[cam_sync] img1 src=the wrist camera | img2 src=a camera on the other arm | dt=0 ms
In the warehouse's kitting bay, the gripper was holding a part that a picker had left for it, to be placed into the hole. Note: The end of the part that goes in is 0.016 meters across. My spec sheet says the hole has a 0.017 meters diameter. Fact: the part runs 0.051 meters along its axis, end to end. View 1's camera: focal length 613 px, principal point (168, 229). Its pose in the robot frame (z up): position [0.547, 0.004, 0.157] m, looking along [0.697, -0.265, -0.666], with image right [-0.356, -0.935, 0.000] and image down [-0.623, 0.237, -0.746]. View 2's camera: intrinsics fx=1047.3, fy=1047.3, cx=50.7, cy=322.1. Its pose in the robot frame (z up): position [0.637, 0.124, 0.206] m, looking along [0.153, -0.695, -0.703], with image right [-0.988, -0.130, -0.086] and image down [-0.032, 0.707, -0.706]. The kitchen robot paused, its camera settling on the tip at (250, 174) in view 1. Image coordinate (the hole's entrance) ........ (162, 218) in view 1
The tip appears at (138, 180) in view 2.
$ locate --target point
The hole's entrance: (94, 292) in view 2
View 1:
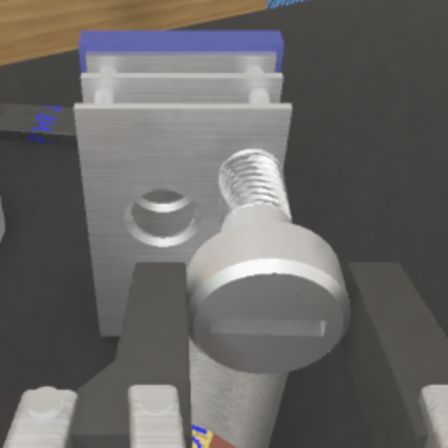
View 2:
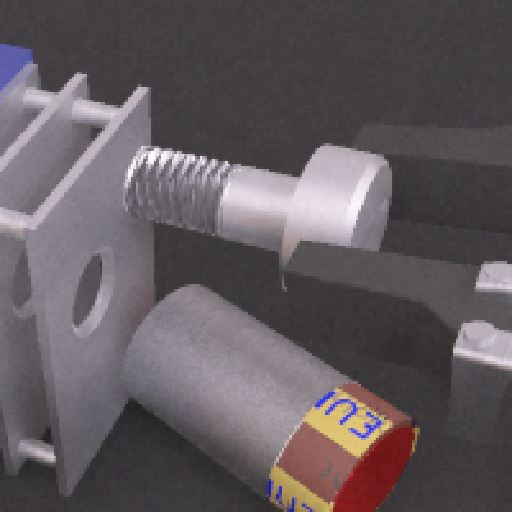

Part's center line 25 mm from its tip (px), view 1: (257, 238)
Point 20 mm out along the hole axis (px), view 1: (162, 272)
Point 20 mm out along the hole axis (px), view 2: (180, 318)
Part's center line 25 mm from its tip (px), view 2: (246, 205)
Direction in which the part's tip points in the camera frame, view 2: [-0.85, -0.27, 0.45]
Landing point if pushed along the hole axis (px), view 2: (136, 179)
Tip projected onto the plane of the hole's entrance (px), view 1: (250, 173)
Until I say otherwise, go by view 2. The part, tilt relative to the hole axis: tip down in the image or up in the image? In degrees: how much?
Down, 0.7°
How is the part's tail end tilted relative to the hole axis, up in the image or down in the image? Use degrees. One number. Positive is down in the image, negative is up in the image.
-0.7
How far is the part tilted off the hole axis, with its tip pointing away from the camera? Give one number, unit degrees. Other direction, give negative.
4.0
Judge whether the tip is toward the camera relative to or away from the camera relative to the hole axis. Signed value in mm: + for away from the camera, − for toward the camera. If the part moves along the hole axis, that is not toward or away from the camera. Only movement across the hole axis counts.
6
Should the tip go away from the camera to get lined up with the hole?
No
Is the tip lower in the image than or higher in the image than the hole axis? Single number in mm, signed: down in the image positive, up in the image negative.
-26
